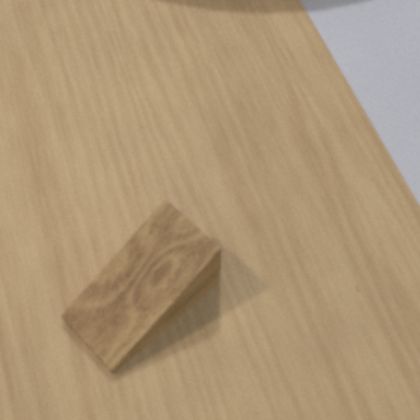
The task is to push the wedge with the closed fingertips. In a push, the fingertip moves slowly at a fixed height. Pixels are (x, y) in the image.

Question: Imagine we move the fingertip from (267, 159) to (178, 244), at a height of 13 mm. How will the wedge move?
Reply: It slides along with almost no turn.
